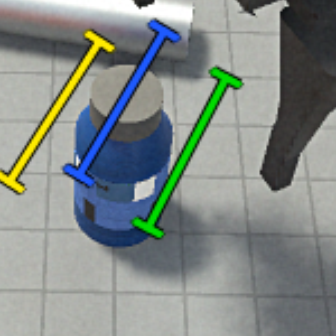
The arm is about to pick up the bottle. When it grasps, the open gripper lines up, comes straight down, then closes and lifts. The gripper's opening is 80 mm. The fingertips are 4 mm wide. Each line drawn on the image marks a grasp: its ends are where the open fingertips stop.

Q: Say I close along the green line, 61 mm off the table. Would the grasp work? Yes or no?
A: No
